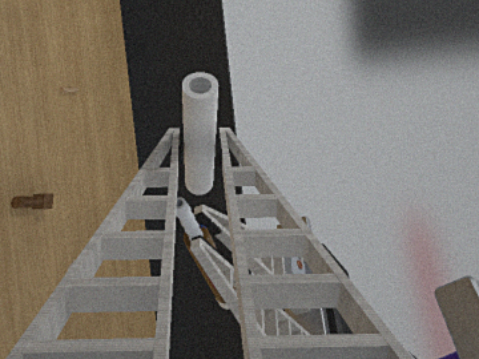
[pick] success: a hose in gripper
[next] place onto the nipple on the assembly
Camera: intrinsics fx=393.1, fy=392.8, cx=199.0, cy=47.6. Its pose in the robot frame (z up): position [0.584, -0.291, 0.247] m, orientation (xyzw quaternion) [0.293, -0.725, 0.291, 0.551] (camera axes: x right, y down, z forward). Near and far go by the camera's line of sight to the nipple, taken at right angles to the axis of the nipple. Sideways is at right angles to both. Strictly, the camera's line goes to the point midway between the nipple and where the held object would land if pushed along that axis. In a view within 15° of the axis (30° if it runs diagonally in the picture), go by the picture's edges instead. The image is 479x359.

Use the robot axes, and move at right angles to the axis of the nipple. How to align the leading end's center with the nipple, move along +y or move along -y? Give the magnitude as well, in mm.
+y, 4.3 mm
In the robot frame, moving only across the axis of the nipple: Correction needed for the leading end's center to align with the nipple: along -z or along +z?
-z
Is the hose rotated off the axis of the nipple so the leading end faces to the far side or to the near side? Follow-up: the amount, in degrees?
Far side, 7 degrees
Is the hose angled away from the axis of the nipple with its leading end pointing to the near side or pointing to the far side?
Far side
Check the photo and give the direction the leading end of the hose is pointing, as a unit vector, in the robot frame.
[-0.97, 0.00, -0.23]
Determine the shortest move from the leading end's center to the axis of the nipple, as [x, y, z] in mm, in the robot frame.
[-0.1, 4.3, -9.3]
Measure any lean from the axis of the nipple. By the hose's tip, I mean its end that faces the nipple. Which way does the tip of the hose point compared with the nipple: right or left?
Left
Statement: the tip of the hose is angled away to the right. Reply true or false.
false
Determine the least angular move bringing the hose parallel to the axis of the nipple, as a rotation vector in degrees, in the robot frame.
[0, 13, 0]
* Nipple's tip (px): (179, 203)
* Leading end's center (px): (199, 182)
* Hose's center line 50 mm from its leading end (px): (200, 92)
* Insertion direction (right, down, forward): [0.23, 0.75, 0.63]
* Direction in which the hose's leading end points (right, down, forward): [-0.01, 0.75, 0.66]
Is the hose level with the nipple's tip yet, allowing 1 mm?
No
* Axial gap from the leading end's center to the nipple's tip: 7.4 mm
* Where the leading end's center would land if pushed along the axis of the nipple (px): (203, 192)
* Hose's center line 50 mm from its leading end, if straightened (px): (161, 92)
